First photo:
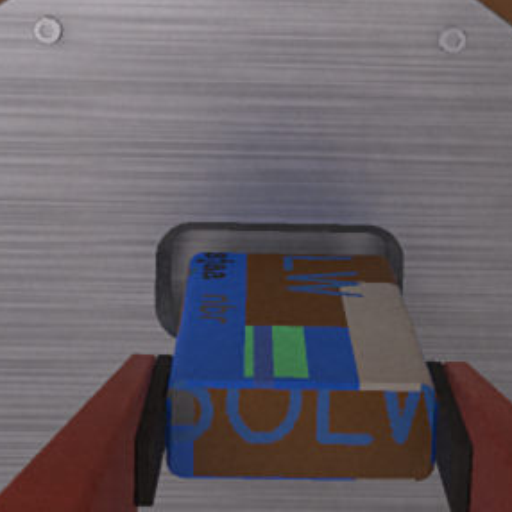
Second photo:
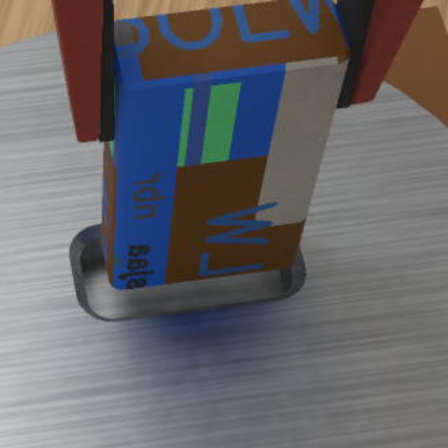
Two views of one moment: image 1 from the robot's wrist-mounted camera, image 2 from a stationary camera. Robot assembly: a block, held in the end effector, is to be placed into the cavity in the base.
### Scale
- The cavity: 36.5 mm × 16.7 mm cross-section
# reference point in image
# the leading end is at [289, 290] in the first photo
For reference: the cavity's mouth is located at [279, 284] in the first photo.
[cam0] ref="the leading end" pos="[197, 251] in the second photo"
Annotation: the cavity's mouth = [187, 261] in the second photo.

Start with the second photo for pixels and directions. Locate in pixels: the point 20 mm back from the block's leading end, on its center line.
[208, 175]
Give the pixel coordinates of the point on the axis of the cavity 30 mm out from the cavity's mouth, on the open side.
[203, 144]
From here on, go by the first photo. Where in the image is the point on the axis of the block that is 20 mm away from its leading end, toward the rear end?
[293, 339]
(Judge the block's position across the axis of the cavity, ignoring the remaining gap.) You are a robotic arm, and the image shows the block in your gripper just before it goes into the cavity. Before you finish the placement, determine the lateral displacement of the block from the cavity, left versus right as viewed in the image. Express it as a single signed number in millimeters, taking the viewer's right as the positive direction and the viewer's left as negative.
+1.5 mm
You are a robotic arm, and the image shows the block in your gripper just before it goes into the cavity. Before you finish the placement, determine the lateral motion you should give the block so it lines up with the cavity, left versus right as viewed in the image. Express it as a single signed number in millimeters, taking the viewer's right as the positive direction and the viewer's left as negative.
-1.5 mm
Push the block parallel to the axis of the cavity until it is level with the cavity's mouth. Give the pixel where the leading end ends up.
[289, 284]
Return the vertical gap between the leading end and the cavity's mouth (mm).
2.7
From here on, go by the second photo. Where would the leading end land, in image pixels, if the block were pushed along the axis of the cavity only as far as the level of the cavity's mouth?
[195, 260]
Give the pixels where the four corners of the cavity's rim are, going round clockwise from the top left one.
[76, 236], [278, 210], [299, 287], [91, 314]
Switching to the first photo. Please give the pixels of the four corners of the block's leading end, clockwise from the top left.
[193, 254], [387, 258], [384, 325], [192, 322]
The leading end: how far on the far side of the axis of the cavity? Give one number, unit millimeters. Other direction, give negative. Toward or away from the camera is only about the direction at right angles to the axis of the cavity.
0.2
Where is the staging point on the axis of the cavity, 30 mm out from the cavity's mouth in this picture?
[285, 358]
